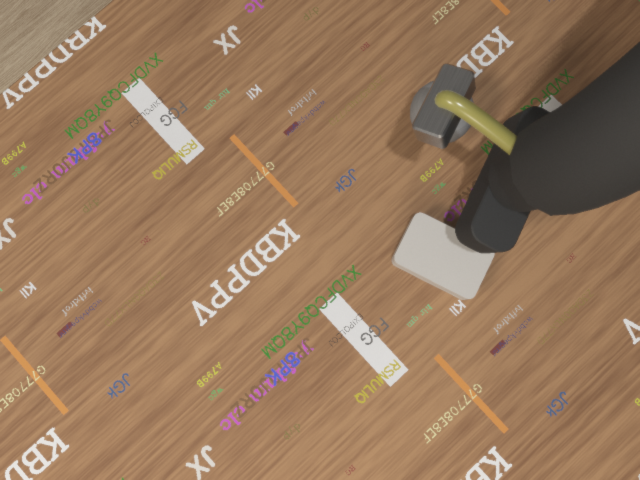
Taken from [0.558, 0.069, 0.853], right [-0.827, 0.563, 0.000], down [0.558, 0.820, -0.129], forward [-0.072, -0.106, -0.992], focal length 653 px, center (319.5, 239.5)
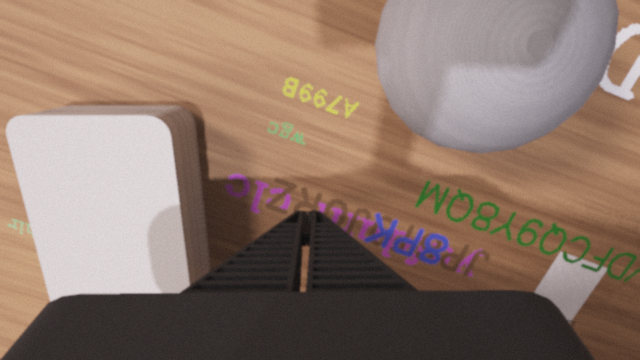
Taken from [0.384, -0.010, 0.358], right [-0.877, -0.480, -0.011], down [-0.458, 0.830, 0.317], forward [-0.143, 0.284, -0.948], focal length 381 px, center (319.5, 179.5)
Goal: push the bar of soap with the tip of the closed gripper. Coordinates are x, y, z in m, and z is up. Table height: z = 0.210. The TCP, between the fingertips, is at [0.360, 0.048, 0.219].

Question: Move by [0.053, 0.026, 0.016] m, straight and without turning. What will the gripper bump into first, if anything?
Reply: The bar of soap

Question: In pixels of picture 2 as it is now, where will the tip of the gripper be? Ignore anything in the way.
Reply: [143, 227]

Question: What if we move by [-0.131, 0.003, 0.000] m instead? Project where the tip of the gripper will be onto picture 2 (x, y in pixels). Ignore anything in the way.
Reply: [560, 350]

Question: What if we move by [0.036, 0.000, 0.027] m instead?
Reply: [205, 201]

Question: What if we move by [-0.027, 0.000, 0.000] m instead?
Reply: [365, 245]

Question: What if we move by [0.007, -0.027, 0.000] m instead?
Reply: [325, 150]
